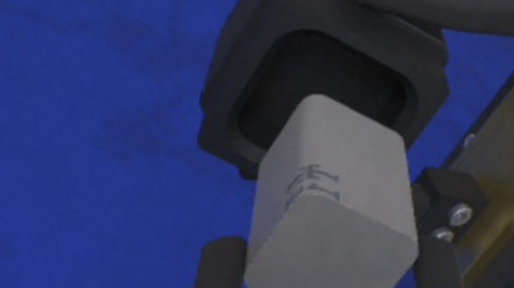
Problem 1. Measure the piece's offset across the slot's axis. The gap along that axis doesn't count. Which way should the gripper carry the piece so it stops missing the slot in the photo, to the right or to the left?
It should carry it to the left.
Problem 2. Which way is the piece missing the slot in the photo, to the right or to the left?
It's missing it to the right.
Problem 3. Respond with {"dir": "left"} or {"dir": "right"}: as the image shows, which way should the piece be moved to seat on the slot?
{"dir": "left"}
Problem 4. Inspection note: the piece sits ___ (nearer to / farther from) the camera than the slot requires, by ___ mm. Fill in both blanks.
Farther from, 6.7 mm
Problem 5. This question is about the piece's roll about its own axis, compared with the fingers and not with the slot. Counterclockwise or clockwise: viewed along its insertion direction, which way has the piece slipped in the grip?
It has slipped clockwise in the grip.
